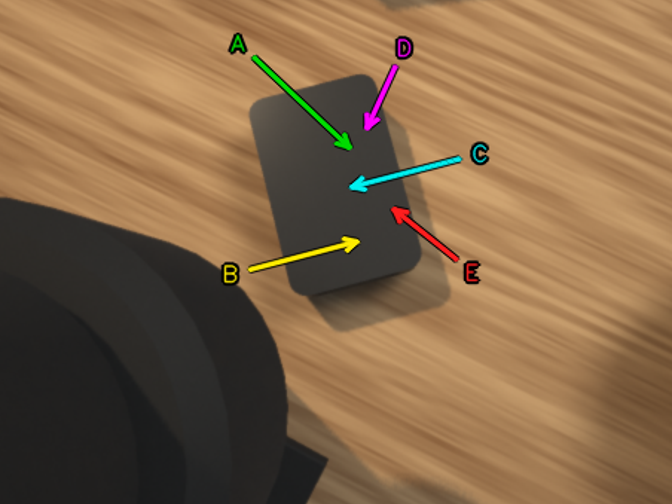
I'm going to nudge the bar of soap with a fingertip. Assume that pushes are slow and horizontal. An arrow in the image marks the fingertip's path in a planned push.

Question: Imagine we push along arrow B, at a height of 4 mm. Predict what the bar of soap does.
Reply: It slides, and turns counterclockwise by about 35° (seen from above).
